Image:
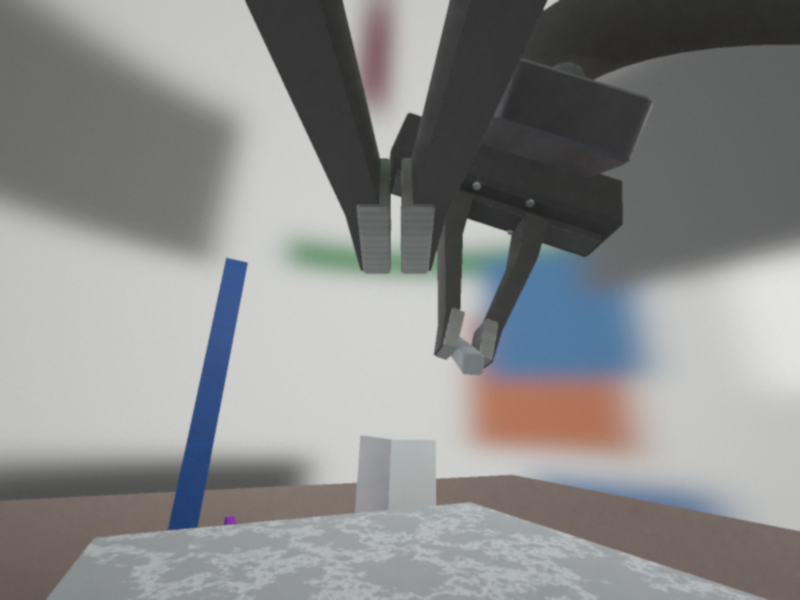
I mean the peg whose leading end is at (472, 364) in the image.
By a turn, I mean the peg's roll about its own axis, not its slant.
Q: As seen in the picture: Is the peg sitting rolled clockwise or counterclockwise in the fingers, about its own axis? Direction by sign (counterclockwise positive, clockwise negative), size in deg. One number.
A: 16
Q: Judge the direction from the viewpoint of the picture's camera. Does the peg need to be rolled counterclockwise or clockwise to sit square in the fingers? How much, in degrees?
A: 16 deg clockwise
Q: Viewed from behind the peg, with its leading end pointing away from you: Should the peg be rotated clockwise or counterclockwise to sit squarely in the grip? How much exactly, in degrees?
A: 16 deg counterclockwise
